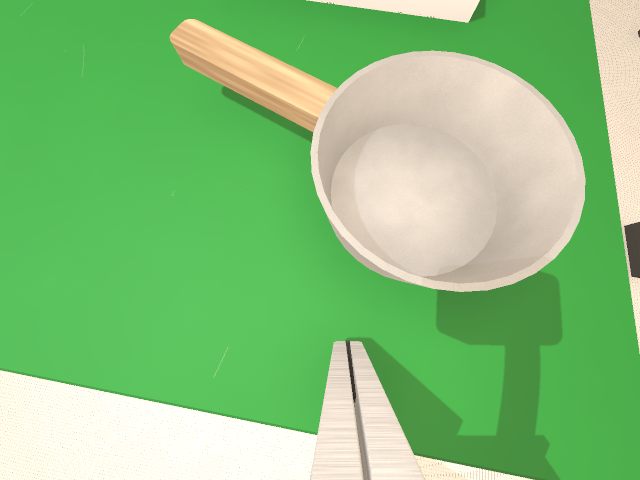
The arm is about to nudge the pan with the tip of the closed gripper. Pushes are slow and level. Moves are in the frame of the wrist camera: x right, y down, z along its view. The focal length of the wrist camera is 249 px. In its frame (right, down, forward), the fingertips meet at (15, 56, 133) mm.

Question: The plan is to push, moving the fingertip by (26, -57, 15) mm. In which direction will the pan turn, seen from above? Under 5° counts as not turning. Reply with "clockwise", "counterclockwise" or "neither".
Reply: neither
